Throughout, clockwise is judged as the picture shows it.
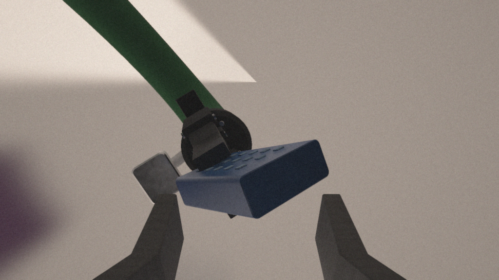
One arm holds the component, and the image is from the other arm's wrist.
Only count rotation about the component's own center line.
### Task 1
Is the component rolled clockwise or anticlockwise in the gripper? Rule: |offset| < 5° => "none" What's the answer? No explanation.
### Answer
clockwise
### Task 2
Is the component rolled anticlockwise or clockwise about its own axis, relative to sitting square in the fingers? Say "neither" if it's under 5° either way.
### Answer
clockwise
